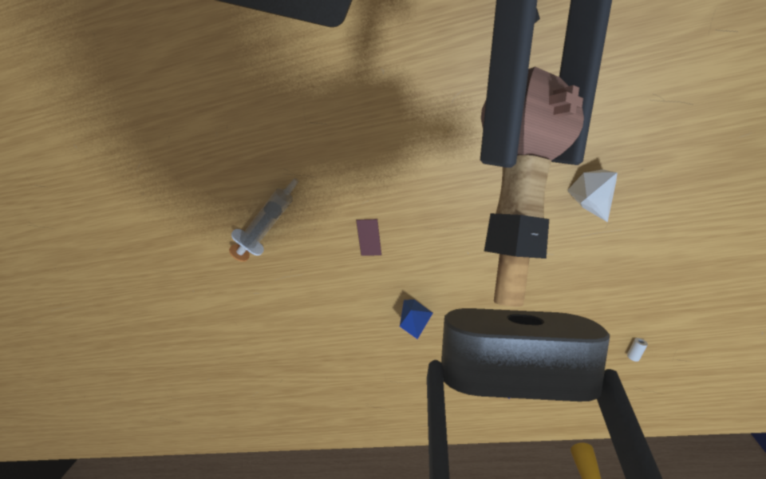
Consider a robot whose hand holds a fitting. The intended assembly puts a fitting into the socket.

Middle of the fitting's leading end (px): (508, 303)
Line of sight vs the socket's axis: 70 degrees
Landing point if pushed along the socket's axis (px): (506, 322)

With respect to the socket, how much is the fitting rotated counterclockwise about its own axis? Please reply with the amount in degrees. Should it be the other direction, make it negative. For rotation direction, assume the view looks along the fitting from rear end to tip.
32

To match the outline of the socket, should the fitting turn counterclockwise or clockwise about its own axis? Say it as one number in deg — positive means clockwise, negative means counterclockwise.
32

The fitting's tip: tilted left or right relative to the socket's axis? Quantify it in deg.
1 degree left
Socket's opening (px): (525, 319)

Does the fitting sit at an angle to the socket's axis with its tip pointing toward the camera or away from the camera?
Toward
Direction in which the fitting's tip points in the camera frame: [-0.11, 0.99, 0.06]
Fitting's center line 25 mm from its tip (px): (520, 206)
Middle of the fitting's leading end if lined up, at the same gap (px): (527, 301)
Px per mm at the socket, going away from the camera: 1.3
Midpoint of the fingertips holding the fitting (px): (532, 164)

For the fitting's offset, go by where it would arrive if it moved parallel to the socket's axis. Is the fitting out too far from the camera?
No

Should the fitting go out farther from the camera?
Yes
